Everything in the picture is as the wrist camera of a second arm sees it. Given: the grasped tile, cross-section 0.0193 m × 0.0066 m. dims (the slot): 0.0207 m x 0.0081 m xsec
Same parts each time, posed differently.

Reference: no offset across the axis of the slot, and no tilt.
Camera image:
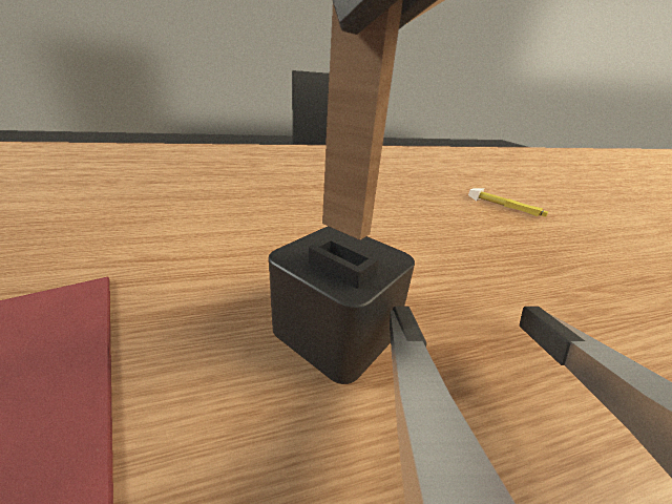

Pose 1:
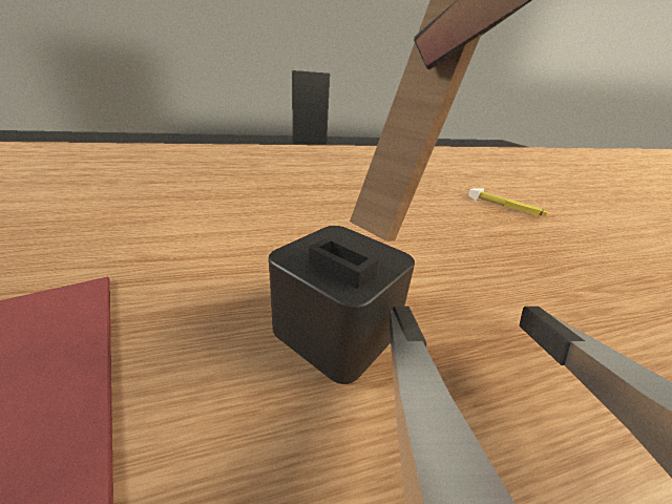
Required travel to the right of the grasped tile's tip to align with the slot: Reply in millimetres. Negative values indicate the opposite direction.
-10.4
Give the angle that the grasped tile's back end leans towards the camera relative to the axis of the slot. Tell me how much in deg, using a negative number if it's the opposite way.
-15
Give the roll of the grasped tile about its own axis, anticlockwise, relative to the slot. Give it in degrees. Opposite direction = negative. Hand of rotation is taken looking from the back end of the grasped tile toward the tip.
-8
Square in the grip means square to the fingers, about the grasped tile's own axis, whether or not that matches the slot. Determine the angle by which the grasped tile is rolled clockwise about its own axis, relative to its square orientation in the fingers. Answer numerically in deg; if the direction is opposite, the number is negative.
11

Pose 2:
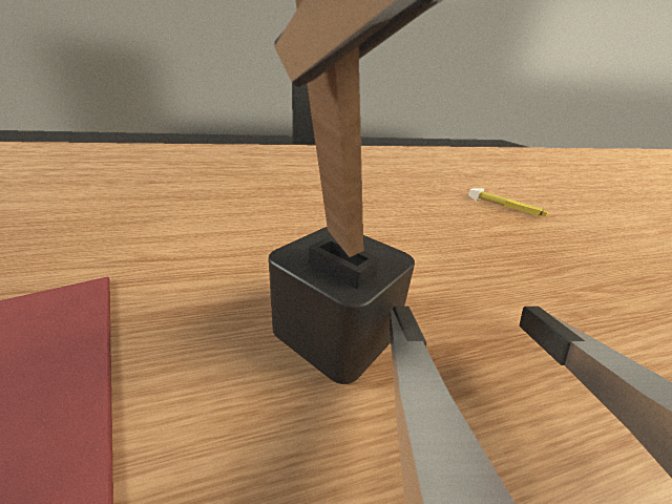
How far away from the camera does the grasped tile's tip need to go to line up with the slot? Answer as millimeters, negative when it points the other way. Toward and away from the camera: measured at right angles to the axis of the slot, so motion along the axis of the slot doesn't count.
-2.7
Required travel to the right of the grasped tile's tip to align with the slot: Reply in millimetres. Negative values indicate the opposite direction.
-0.1
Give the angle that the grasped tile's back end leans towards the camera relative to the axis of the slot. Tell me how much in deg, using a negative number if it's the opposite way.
16
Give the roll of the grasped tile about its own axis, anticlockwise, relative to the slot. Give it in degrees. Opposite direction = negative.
-22
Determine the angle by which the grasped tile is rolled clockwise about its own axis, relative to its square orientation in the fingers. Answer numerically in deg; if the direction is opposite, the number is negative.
22

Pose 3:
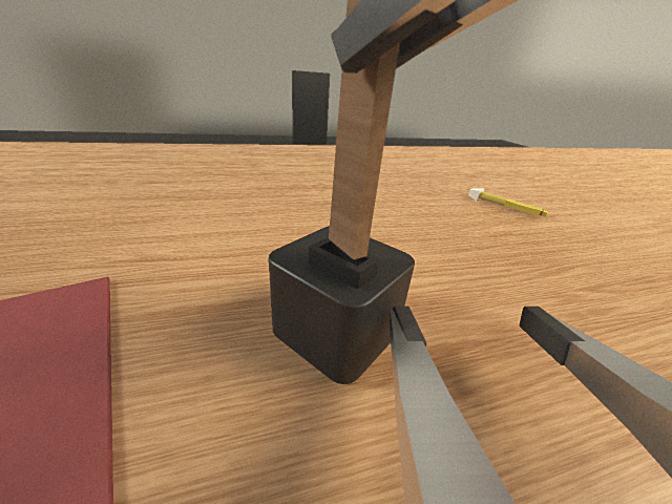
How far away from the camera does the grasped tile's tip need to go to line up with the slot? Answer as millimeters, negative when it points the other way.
-1.5
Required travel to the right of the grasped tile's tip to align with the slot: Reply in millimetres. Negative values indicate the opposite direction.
-1.2
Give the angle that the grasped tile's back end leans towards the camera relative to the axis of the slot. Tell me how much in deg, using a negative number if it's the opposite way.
-1
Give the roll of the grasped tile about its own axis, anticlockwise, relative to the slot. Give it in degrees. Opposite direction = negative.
-19
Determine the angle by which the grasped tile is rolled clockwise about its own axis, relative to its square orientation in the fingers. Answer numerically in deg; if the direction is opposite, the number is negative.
19

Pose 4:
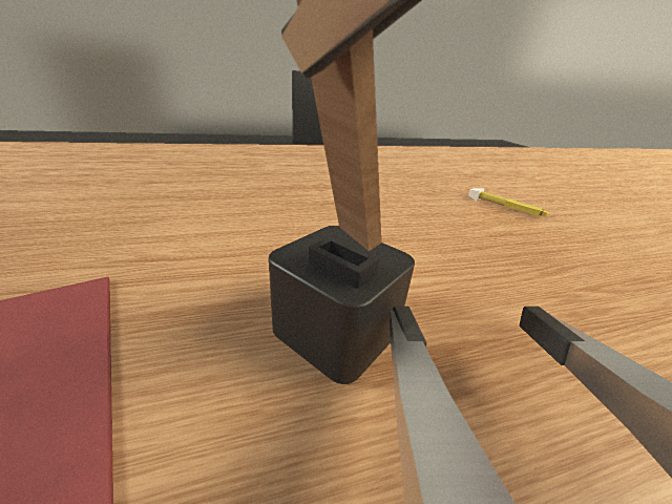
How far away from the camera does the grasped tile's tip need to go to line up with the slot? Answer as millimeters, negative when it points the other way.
-1.3
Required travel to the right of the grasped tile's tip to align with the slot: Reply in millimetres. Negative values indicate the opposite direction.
-5.9
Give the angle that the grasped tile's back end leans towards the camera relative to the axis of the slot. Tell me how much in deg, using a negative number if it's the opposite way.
19
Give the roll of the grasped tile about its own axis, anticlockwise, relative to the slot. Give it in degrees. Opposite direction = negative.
-14
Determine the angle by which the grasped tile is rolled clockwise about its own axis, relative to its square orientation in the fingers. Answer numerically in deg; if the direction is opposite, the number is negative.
14

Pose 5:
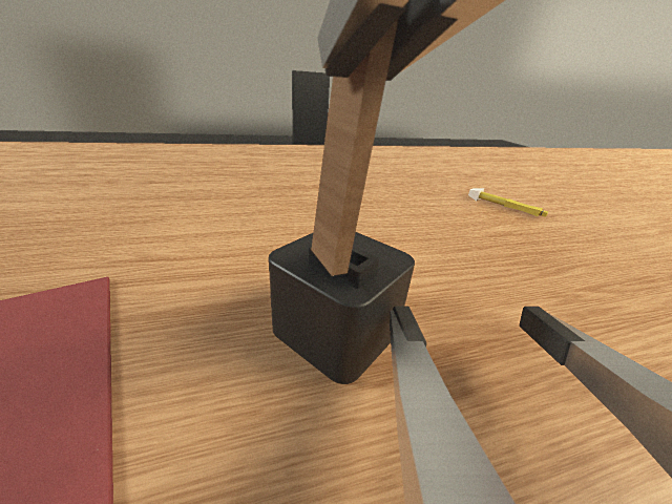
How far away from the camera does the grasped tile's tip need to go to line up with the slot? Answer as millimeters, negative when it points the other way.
8.5
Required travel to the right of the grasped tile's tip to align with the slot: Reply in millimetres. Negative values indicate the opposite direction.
5.9
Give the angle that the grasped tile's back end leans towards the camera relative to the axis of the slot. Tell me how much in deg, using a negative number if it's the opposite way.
-1
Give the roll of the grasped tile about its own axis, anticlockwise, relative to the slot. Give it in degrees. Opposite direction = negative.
-23
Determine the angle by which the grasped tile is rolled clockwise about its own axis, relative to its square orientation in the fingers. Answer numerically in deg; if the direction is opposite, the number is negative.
0

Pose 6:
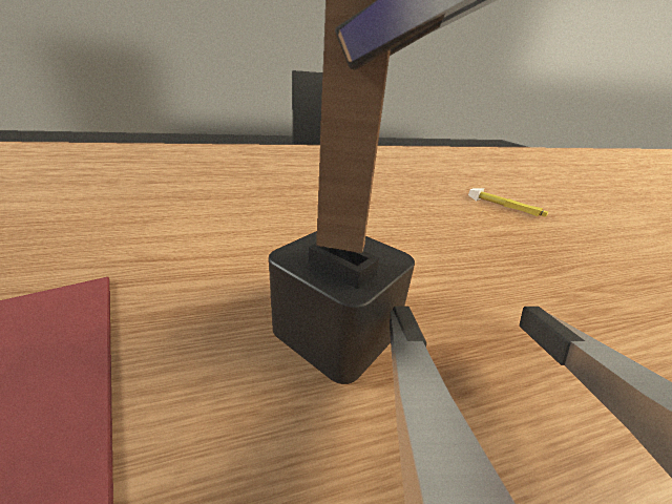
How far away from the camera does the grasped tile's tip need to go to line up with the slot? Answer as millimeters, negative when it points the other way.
-1.3
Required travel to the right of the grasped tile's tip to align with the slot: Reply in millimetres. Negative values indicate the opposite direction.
1.4
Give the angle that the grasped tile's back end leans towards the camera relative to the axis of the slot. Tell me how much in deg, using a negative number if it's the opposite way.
0
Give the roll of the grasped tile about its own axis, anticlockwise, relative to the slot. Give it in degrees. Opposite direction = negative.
26
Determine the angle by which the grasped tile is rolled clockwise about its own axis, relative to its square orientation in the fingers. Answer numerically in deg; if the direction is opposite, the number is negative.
0

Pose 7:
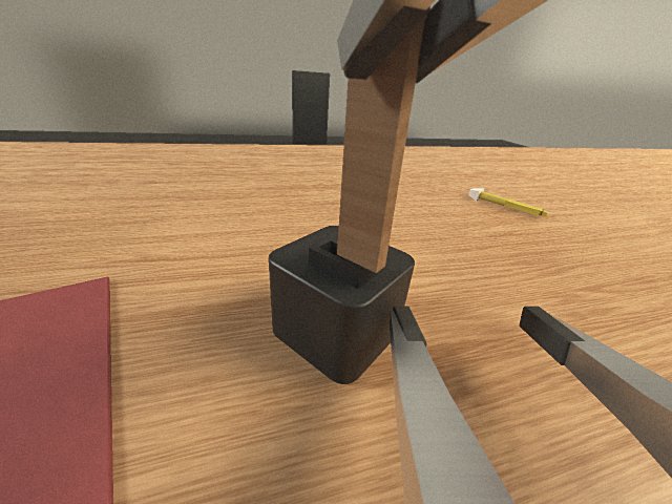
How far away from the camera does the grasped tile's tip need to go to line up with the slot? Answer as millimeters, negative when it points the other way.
5.1
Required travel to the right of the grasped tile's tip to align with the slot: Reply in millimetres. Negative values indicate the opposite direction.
-7.4
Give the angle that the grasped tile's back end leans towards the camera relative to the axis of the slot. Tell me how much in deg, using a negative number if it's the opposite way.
0
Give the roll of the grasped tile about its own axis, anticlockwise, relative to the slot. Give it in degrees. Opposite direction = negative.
0
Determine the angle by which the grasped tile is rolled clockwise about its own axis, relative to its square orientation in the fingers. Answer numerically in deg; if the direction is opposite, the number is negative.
-25
